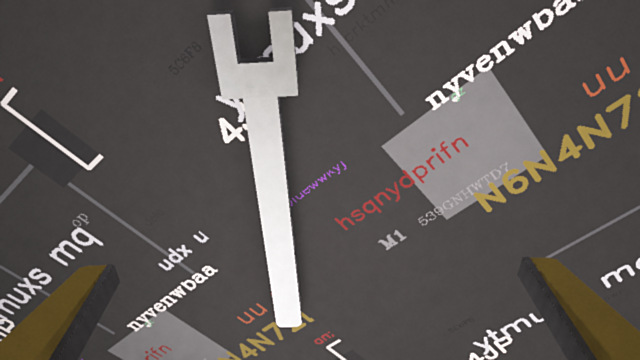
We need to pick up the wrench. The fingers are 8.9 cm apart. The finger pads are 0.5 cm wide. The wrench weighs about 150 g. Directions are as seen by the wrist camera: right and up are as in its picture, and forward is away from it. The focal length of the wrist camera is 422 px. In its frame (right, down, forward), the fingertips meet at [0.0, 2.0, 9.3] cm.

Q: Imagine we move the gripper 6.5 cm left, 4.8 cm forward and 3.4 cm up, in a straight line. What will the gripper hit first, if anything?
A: Nothing
